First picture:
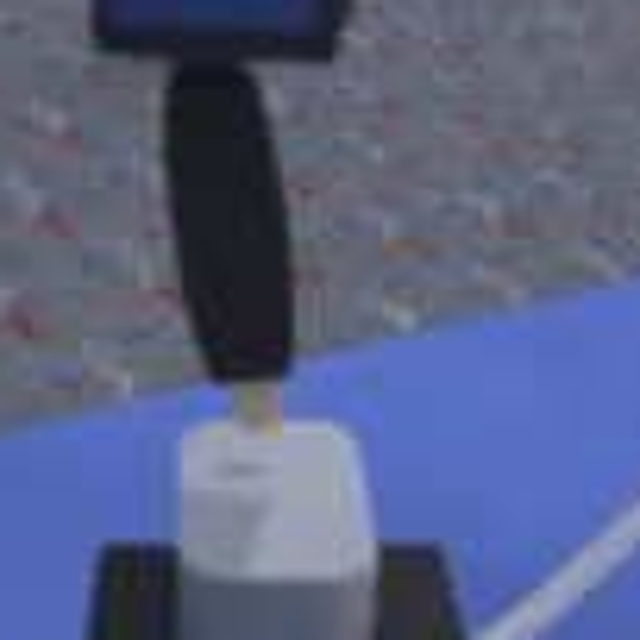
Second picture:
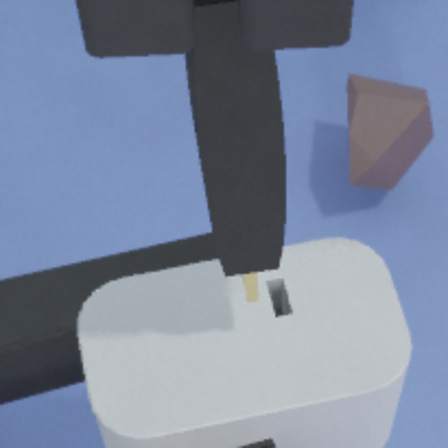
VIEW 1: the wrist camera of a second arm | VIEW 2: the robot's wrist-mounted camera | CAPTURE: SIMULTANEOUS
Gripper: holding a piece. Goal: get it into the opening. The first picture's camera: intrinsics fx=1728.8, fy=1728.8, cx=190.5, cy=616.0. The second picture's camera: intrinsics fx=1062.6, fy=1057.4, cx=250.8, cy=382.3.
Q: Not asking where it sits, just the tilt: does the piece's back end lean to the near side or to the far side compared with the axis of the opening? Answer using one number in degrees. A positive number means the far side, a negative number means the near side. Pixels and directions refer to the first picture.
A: -1
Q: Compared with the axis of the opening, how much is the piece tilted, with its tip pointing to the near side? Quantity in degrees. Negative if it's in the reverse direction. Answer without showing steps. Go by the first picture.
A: -1
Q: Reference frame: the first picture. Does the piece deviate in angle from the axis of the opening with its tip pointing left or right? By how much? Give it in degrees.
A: Right, 9°
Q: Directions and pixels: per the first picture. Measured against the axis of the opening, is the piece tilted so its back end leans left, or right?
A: Left
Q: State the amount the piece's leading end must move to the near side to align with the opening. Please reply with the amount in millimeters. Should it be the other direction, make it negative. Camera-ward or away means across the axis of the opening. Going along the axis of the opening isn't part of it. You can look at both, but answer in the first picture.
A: -3
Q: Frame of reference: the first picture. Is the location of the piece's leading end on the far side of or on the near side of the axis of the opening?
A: Near side
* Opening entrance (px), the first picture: (238, 470)
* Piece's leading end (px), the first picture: (262, 428)
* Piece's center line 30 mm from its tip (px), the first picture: (212, 106)
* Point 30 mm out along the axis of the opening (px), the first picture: (244, 160)
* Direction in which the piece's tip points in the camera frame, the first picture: [0.16, 0.82, 0.54]
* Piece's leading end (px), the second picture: (250, 287)
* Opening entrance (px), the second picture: (279, 296)
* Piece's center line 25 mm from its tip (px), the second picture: (230, 61)
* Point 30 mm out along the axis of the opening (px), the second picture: (284, 81)
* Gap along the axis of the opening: 6 mm
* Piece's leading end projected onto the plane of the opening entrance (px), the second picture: (250, 320)
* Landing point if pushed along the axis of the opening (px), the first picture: (260, 487)
